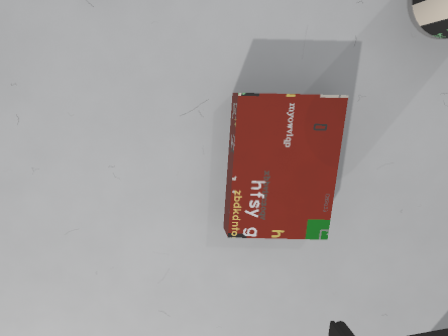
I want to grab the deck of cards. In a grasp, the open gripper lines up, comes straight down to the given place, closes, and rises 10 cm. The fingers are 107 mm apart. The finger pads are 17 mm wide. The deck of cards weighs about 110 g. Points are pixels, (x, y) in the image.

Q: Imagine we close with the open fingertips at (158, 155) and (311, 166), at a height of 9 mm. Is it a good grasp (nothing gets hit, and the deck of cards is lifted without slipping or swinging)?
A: No.
